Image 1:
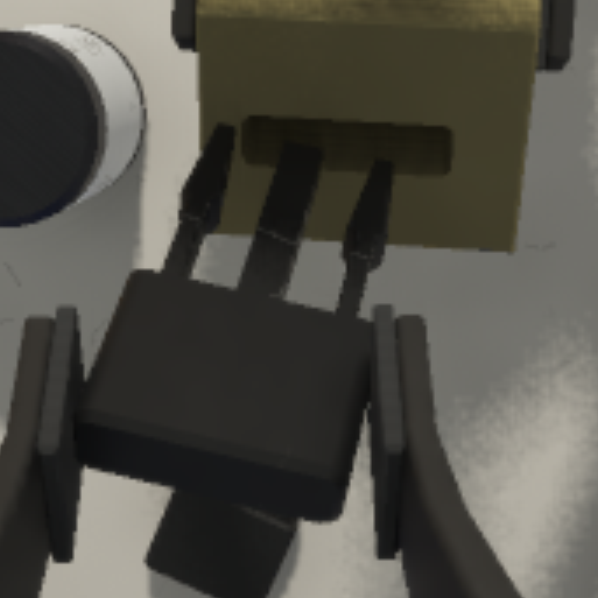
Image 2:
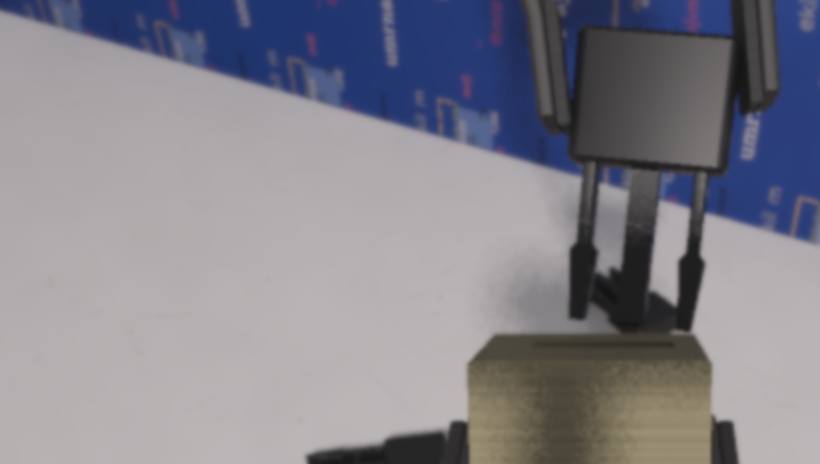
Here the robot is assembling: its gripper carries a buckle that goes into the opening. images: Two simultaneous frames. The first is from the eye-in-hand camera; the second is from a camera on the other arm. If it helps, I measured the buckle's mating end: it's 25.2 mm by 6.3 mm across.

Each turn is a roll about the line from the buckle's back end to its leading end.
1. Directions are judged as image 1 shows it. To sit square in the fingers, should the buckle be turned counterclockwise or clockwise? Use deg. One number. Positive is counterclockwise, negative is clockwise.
7
